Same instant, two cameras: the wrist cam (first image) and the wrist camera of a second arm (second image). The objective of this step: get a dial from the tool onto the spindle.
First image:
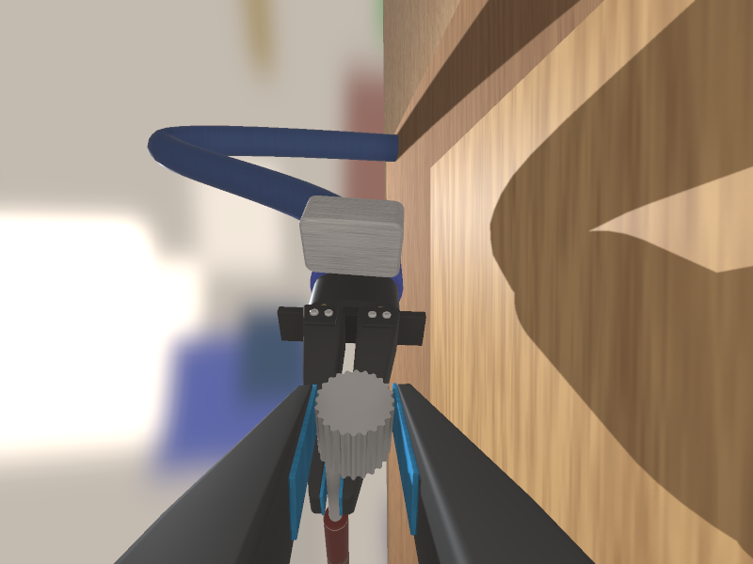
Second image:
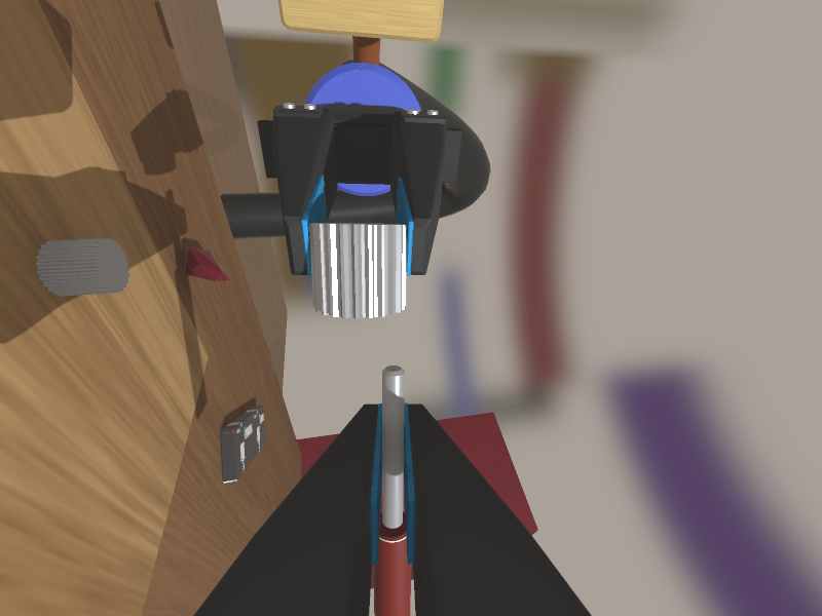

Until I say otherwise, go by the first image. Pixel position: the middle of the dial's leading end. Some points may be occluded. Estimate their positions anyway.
(354, 442)

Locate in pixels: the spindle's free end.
(332, 451)

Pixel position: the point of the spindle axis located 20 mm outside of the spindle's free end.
(330, 414)

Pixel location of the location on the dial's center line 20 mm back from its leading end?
(355, 399)

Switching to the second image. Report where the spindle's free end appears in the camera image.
(393, 368)

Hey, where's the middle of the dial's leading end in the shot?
(360, 306)

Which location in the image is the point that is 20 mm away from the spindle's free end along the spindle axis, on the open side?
(393, 287)

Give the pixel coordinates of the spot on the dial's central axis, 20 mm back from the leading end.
(359, 224)

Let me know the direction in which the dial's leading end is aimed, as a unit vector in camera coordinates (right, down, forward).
[-0.02, 0.97, 0.24]

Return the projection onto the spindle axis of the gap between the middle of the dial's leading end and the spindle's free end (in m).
0.0141 m

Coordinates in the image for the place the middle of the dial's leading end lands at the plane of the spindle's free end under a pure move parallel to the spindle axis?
(361, 359)

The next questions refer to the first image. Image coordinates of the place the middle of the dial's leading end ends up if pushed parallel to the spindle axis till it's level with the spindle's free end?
(354, 468)

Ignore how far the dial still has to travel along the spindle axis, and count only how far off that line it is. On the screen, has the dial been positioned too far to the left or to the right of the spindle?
It has been positioned too far to the right.

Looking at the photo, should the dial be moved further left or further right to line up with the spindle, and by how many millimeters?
Further left, 7.5 mm

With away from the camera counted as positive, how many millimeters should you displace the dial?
6.6 mm

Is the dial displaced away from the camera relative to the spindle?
No

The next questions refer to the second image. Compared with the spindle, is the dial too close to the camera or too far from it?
Too far

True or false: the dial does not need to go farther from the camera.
True

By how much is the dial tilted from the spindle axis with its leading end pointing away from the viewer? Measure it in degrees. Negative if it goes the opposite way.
0
